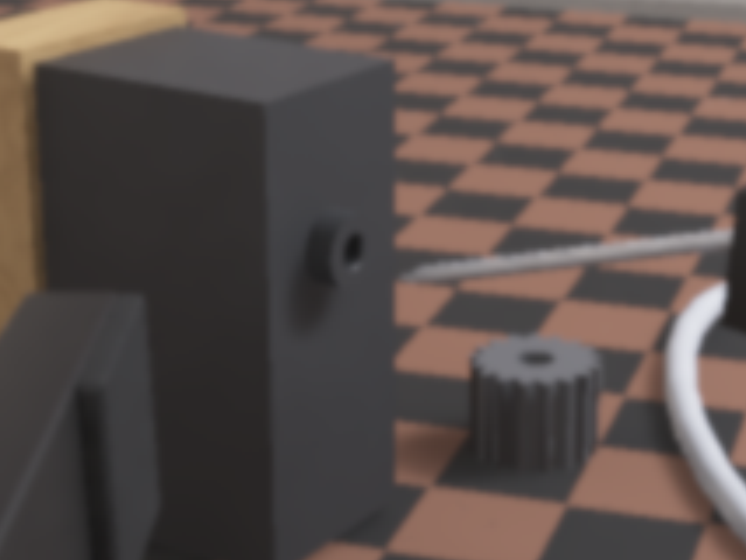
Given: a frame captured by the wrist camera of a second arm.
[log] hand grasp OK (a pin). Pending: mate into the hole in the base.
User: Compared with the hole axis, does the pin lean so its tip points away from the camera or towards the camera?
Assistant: towards
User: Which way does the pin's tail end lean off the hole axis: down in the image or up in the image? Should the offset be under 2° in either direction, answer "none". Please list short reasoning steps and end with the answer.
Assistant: Tip at [400, 279]
50 mm back along its center line: [716, 241]
If it were straight, that would be at [696, 343]
The difference has a component of 105.1 px up in the image
At about 6.95 px/mm, that's 105.1 / 6.95 = 15.1 mm
Its tail end leans asin(15.1 / 50) = 18° that way, so its tip points down in the image
Final answer: up
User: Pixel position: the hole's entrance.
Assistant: [353, 251]
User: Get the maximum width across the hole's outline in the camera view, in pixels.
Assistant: 37
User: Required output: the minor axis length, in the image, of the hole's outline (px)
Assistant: 20
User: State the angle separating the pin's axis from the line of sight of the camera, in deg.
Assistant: 68
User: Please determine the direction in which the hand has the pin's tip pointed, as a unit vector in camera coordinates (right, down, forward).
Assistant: [-0.95, 0.12, 0.29]
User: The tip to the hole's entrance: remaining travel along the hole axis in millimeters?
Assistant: 8.7 mm
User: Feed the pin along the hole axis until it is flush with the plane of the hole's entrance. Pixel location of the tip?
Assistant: [353, 268]
